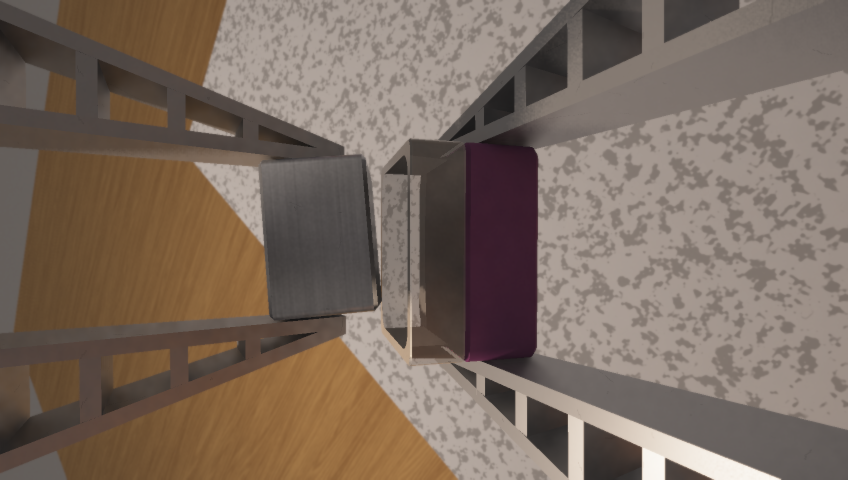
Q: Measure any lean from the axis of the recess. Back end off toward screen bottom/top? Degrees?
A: Toward screen bottom, 5°
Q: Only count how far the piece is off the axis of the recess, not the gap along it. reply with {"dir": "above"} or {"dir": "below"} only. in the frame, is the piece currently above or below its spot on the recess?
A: {"dir": "above"}
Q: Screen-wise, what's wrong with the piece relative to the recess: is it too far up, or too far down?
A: It's too far up on the screen.
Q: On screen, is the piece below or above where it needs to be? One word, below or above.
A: above
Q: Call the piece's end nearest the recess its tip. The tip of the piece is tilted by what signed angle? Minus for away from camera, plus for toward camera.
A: +10°
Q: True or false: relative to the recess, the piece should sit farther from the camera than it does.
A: False
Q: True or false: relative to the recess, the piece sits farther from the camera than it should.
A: True
